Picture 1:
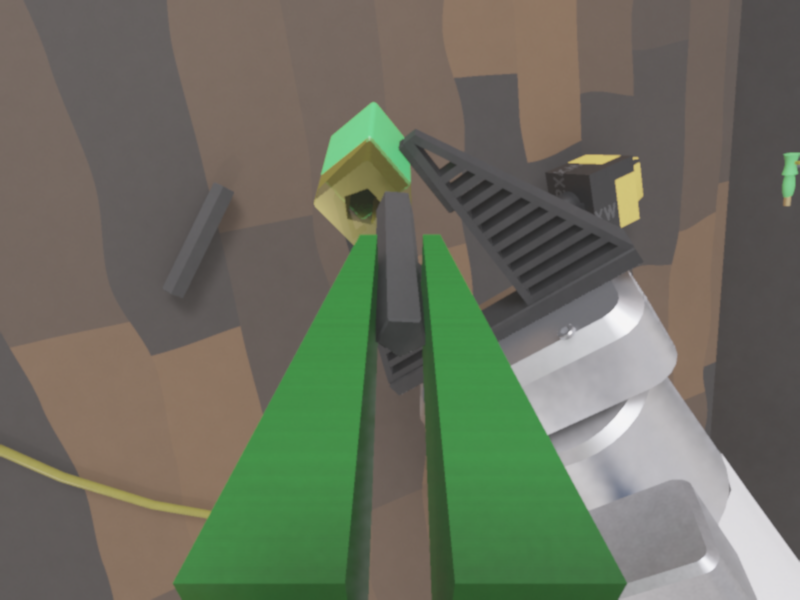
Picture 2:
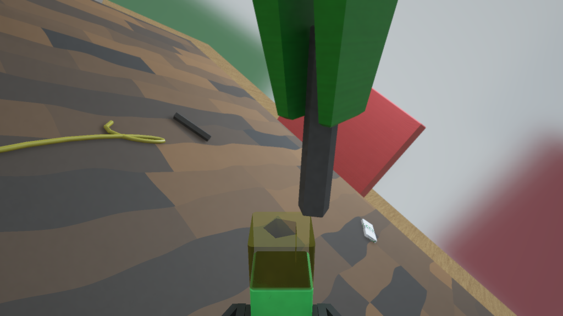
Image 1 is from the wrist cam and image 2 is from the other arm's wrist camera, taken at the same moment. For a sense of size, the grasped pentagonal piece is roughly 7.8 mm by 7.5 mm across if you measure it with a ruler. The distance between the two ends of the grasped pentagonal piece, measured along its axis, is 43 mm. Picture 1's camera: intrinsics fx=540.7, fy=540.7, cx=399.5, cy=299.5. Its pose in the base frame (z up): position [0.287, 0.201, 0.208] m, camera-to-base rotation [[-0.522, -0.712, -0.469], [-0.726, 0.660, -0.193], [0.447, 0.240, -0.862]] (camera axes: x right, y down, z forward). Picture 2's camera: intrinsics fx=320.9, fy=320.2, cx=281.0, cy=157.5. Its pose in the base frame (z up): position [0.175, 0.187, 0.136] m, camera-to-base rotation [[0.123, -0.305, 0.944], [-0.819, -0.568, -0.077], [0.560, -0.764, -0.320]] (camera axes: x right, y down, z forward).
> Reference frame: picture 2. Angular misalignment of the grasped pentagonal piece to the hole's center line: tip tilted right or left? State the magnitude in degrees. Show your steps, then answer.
Tip at [313, 210]
20 mm back along its center line: [319, 134]
If it were straight, that would be at [316, 134]
The difference has a component of 3.5 px right
At about 4.39 px/mm, that's 3.5 / 4.39 = 0.8 mm
Its back end leans asin(0.8 / 20) = 2° that way, so its tip points left
Answer: 2 degrees left

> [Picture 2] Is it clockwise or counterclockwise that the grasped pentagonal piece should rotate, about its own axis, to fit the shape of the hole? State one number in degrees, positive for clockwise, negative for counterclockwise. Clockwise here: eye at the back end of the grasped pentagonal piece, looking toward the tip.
-26

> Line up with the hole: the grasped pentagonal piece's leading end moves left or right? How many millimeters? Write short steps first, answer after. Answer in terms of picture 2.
Tip at [313, 210], hole at [281, 227]
Gap along the axis ≈ 6.3 mm
Pushed straight in, it lands at [312, 231]
Its miss has a component of 30.9 px right
Scale that way ≈ 3.83 px/mm
Offset = 30.9 / 3.83 = 8.1 mm
Answer: 8.1 mm left

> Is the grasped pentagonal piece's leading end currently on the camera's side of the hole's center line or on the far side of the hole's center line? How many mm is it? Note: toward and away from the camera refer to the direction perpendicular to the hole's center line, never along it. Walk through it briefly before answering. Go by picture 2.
Picture 2: tip at [313, 210], hole at [281, 227]
Picture 1: tip at [395, 206], hole at [363, 207]
Let g be the gap along the axis, d the offset away from picture 2's camera, and s the offset to the right in picture 2
s ≈ 8.1 mm
In picture 2 it looks 4.3 mm out along the axis: 0.83 g + 0.56 d - 0.03 s = 4.3
In picture 1 it looks -1.1 mm out along the axis: 0.47 g - 0.64 d - 0.61 s = -1.1
Solving: g = 6.4 mm, d = -1.3 mm
Answer: 1.3 mm to the camera's side
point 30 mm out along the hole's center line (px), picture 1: [354, 286]
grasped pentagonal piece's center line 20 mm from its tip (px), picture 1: [397, 255]
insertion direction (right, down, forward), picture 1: [0.00, -0.61, 0.79]
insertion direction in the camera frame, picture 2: [0.00, 0.93, 0.37]
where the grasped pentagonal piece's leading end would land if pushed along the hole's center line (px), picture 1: [395, 192]

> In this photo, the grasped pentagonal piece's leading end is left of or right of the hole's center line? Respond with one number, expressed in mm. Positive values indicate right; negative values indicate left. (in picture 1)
+7.0

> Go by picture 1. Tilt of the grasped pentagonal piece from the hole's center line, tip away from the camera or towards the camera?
away

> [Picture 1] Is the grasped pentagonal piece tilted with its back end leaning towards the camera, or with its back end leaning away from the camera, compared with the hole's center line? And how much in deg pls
2 degrees towards
